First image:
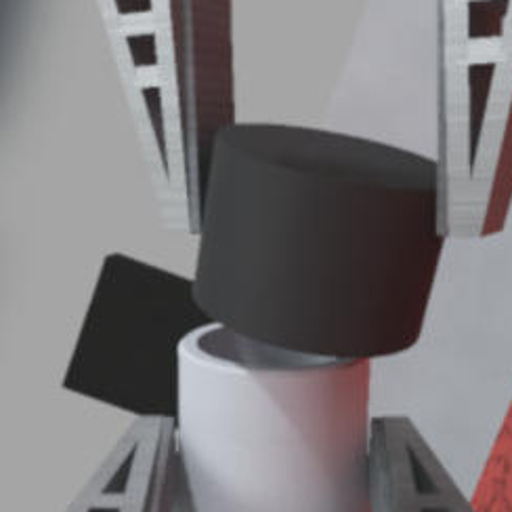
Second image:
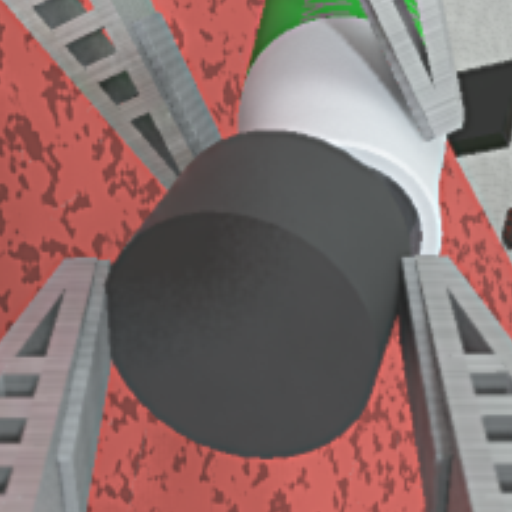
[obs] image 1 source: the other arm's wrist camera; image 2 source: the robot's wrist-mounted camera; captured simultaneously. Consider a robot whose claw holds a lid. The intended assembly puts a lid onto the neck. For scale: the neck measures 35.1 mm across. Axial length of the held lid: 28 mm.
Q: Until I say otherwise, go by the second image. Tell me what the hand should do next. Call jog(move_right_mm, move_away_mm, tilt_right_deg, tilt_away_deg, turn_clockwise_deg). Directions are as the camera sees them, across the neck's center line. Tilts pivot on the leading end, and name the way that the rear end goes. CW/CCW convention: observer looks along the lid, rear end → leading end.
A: jog(7.8, 2.3, 11, 0, 0)
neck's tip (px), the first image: (275, 342)
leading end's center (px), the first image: (306, 309)
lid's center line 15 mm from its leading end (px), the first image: (323, 227)
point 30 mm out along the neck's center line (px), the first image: (278, 175)
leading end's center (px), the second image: (285, 244)
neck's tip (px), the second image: (334, 236)
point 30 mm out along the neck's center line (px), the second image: (328, 344)
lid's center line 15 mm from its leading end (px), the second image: (259, 293)
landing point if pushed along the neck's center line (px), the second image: (289, 219)
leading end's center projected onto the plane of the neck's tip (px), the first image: (305, 352)
